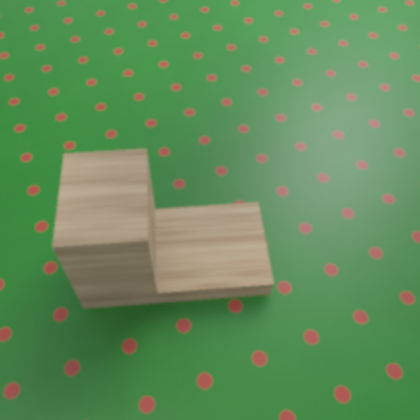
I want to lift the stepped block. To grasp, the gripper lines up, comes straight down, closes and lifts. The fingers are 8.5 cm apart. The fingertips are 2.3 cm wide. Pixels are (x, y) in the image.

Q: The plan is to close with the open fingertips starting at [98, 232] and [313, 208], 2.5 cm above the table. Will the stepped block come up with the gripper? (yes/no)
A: no
